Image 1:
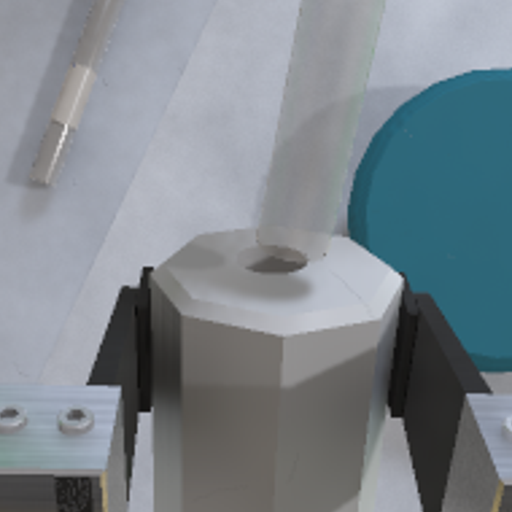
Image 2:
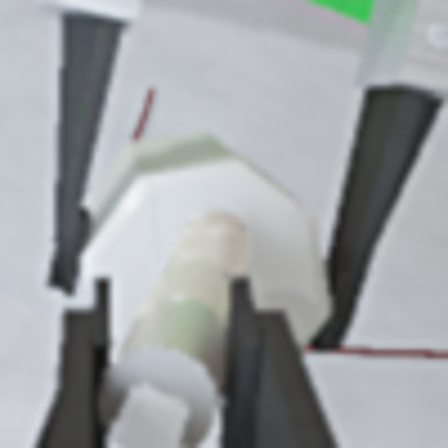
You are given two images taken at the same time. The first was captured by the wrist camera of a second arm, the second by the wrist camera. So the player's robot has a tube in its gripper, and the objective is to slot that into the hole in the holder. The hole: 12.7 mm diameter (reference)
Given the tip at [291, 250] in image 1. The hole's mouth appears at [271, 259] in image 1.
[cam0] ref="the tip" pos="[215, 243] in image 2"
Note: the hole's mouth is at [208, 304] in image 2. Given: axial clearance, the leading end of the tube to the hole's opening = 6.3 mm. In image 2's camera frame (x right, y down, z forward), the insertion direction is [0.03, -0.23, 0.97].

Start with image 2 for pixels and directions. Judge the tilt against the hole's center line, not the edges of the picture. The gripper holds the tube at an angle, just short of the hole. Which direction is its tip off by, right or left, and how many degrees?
Right, 8 degrees
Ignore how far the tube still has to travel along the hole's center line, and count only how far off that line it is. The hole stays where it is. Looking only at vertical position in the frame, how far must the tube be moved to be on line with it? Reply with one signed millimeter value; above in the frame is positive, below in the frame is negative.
-11.4 mm
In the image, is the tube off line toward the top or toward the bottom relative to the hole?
Toward the top
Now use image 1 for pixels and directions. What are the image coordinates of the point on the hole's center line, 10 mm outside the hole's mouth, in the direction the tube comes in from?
[274, 203]
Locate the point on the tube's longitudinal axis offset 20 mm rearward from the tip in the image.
[317, 123]
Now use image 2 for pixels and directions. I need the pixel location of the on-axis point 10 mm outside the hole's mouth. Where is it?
[214, 316]
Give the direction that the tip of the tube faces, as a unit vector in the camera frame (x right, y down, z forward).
[0.17, -0.24, 0.96]
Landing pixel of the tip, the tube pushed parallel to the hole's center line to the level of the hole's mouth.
[211, 237]
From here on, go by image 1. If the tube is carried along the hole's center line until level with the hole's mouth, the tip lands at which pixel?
[288, 286]
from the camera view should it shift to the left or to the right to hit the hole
to the left
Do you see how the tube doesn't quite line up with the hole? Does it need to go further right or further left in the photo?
It needs to go further left.
